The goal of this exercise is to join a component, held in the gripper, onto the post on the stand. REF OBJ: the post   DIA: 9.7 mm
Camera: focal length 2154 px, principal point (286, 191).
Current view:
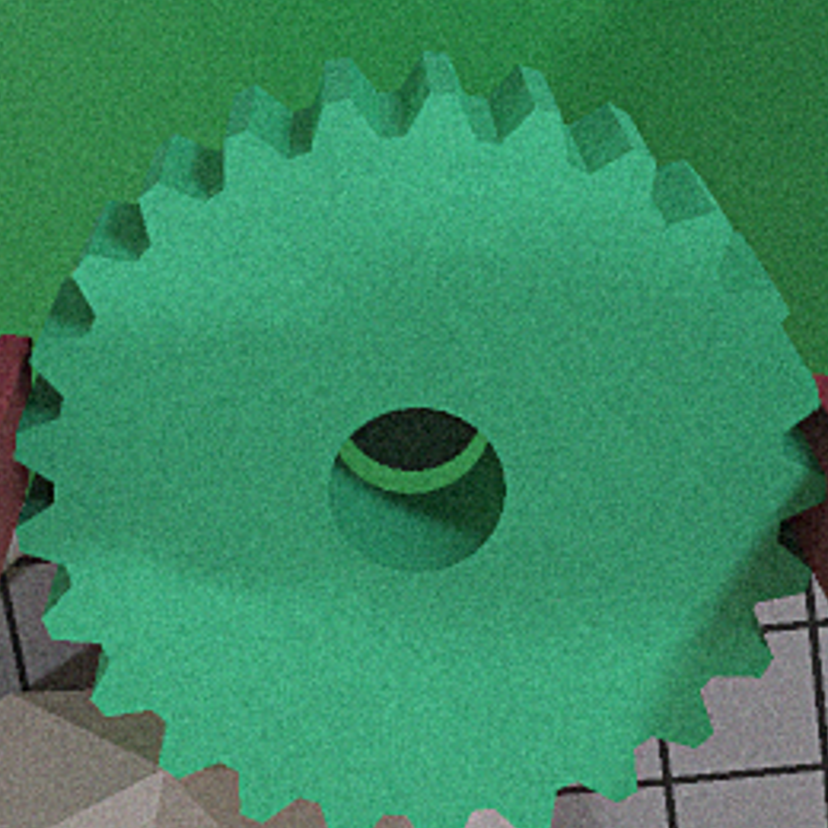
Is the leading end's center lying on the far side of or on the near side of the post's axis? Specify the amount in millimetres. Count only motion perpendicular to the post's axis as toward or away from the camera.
near side, 0.2 mm
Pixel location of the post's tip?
(411, 405)
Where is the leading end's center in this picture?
(410, 417)
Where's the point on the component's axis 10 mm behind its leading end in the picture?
(415, 475)
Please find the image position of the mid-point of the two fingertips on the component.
(411, 427)
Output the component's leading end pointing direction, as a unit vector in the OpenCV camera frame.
[0.02, -0.26, 0.97]
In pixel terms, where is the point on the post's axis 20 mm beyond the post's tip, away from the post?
(404, 532)
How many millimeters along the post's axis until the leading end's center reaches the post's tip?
2.6 mm
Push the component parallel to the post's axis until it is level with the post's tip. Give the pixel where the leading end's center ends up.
(411, 402)
